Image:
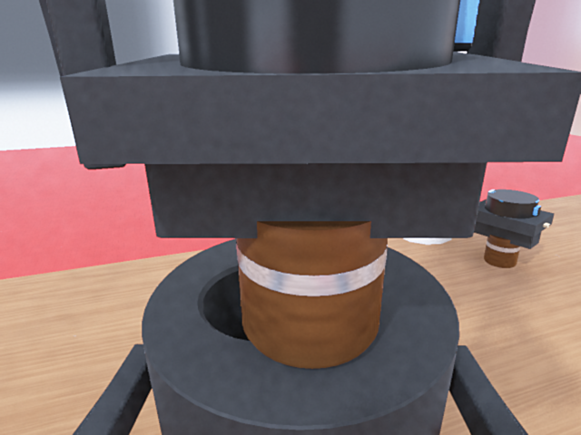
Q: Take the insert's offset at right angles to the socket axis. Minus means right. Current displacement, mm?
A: -10 mm

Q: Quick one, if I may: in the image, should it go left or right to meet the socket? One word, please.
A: left

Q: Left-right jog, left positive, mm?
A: 10 mm

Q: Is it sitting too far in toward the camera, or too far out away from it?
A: Too far in toward the camera

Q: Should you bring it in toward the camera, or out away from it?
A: Out away from it

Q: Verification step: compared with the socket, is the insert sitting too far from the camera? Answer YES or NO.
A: NO
